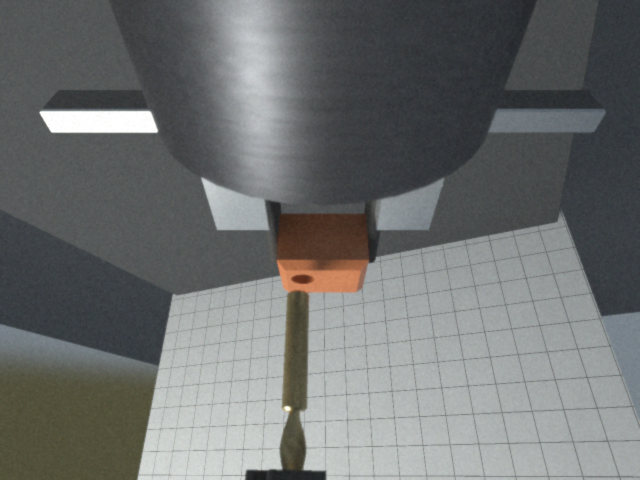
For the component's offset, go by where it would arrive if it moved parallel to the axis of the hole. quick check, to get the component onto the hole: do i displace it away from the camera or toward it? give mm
away from the camera, 6.8 mm

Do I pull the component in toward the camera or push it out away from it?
Push it out away from the camera, 6.8 mm.

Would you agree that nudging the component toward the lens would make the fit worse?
Yes

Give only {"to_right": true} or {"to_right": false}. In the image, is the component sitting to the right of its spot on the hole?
{"to_right": false}

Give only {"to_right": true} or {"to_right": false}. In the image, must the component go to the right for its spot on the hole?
{"to_right": true}
